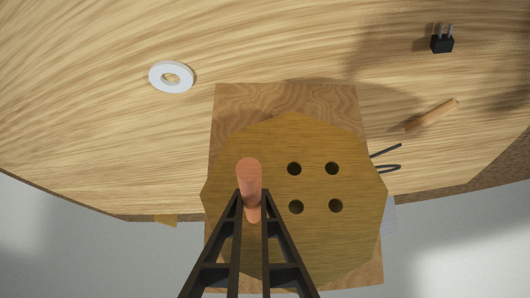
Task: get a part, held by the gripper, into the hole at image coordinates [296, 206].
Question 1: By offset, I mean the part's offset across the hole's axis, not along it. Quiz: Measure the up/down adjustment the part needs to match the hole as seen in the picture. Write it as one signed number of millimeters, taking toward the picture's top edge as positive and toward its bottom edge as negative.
+6 mm
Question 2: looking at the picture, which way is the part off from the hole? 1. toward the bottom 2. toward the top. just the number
1
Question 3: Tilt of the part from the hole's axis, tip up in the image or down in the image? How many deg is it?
0°
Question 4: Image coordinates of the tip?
(253, 216)
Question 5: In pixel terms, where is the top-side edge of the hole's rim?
(296, 199)
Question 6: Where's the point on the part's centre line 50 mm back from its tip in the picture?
(251, 194)
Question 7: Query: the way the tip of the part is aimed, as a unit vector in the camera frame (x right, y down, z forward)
[-0.02, 0.43, 0.90]
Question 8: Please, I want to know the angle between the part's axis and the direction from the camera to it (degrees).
11°
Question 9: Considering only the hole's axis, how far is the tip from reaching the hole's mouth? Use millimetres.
2 mm
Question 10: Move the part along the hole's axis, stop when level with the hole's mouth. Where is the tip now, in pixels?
(253, 217)
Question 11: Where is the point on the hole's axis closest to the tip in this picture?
(296, 206)
